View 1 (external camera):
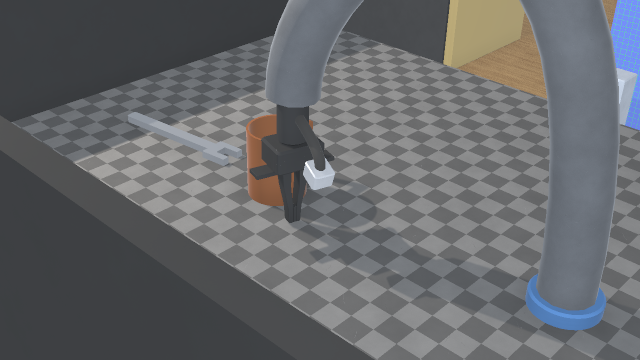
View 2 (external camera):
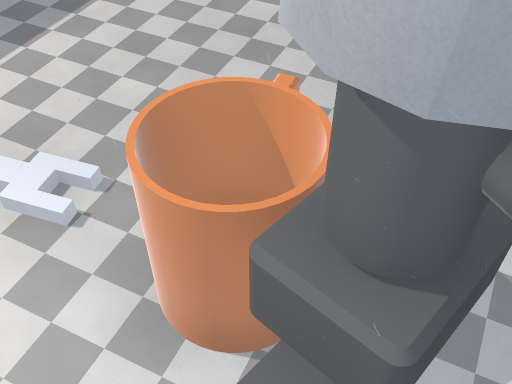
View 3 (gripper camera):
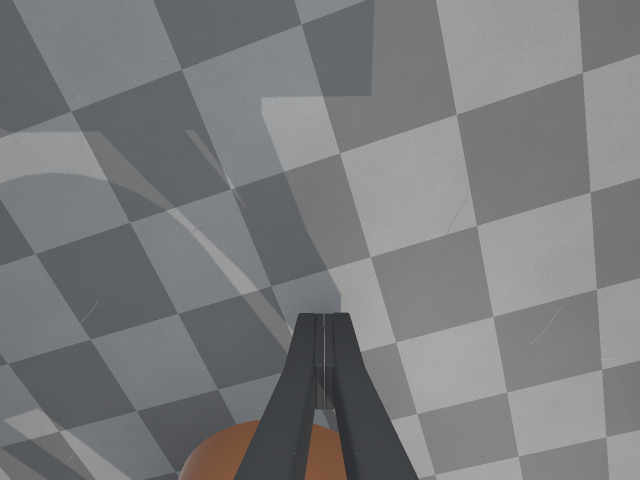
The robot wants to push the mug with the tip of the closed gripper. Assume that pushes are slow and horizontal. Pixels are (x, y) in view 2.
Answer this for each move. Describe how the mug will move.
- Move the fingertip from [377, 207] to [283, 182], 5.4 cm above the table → It slides, and turns counterclockwise by about 20° (seen from above).
